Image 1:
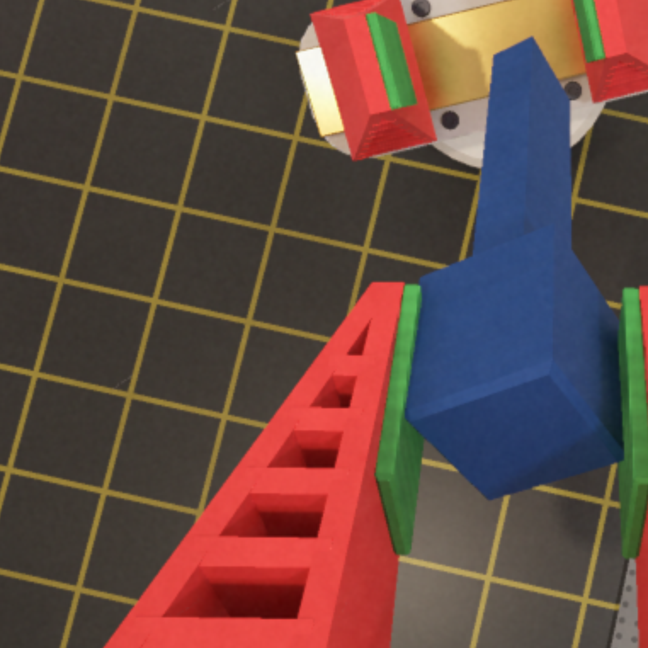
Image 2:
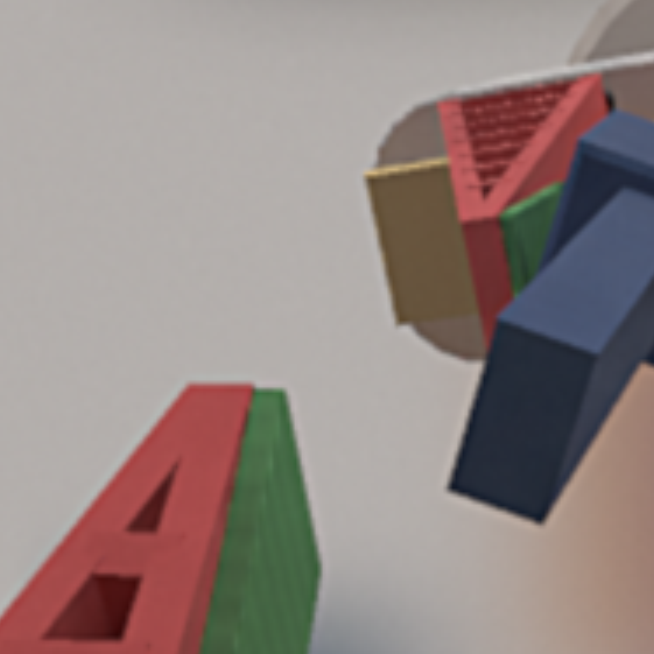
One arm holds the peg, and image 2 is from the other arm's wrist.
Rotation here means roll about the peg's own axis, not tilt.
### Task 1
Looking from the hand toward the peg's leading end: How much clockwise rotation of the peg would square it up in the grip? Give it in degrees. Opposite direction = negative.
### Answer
28
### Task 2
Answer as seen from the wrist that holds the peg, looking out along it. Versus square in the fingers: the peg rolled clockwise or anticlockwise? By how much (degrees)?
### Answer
Anticlockwise, 28°
